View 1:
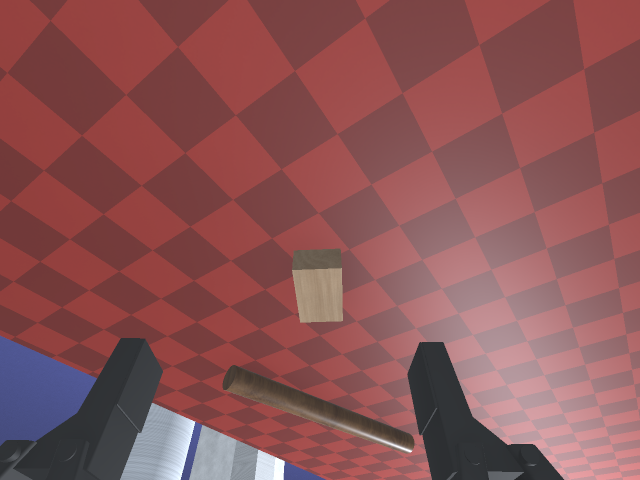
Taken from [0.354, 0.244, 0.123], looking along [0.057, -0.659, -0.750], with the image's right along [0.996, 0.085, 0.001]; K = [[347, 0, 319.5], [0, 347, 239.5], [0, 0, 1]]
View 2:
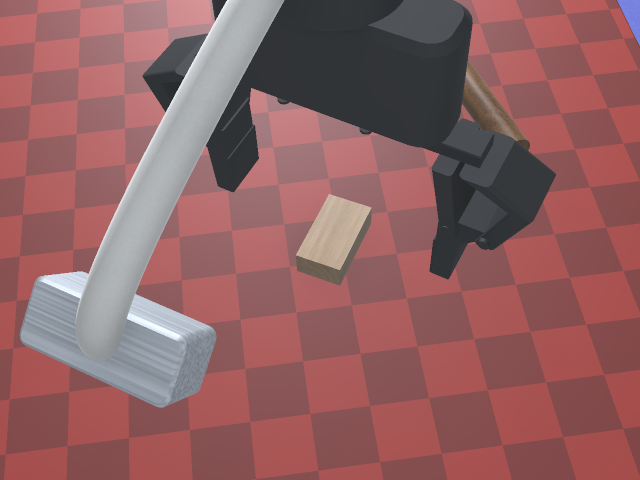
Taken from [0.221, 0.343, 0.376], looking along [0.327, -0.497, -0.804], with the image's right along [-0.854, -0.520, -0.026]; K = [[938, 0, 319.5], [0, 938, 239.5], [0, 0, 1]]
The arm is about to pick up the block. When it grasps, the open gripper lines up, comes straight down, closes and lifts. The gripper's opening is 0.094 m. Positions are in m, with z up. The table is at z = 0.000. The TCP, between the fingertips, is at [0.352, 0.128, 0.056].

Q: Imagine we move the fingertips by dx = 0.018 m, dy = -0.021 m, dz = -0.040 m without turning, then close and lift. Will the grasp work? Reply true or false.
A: false
